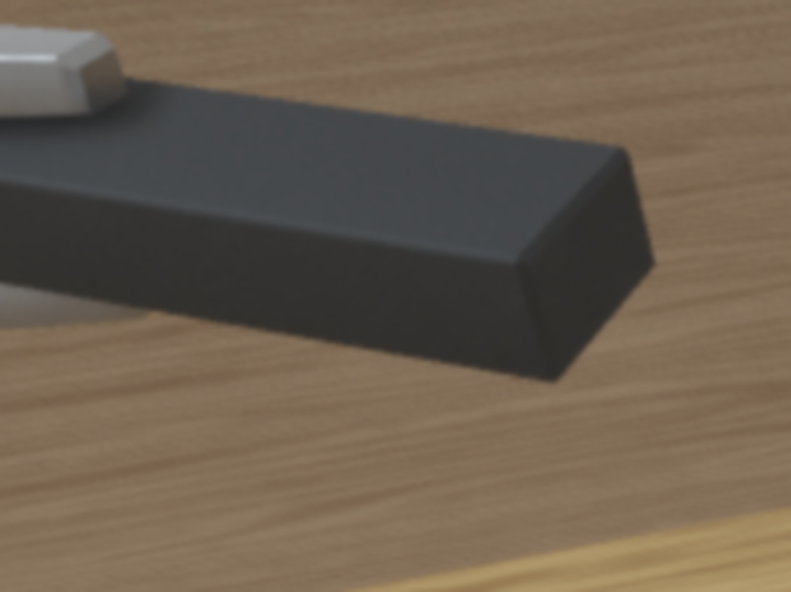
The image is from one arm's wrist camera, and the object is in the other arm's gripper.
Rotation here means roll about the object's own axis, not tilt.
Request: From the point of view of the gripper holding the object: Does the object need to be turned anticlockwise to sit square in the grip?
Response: yes
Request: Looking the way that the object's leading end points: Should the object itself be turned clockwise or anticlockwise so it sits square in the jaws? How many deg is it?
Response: anticlockwise, 10.7 degrees
